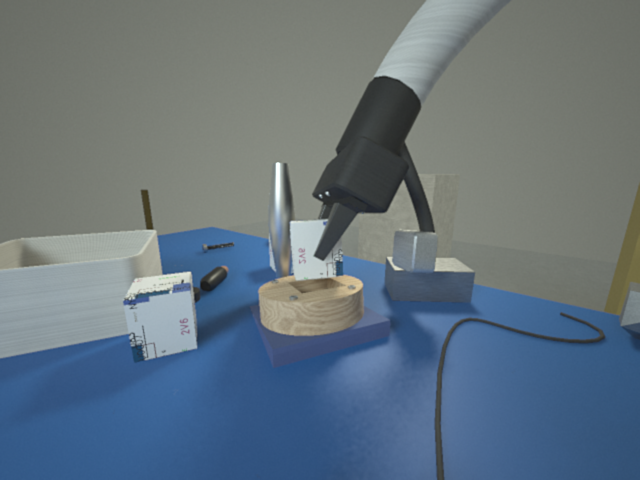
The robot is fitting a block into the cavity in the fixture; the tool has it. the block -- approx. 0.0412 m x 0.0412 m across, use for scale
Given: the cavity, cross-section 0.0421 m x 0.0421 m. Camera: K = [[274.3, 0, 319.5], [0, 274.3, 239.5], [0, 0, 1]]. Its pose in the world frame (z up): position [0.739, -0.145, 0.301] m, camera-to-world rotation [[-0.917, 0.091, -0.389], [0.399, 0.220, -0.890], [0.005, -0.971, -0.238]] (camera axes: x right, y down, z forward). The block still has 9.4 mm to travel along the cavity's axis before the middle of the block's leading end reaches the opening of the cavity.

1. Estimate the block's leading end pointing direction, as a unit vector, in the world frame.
[0.00, 0.15, -0.99]
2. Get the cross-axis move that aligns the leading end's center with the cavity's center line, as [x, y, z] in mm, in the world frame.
[1.4, 0.0, 0.0]
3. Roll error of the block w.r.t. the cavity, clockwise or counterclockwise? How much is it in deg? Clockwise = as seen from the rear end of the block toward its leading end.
Clockwise, 14°
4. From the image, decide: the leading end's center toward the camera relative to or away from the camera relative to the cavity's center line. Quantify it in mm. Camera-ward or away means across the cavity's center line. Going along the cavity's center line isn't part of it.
Can't tell exactly from this view: probably between 7 mm toward and 8 mm away. I'd look again from closer, or from another side.
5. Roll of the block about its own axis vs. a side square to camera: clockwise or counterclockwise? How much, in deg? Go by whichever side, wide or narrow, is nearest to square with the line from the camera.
Counterclockwise, 8°
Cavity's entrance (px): (315, 283)
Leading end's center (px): (316, 273)
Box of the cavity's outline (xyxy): [287, 276, 346, 293]
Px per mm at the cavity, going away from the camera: 0.3
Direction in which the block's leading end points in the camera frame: [0.06, 0.99, 0.10]
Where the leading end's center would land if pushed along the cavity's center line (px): (317, 283)
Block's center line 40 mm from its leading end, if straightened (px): (314, 230)
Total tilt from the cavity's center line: 0°
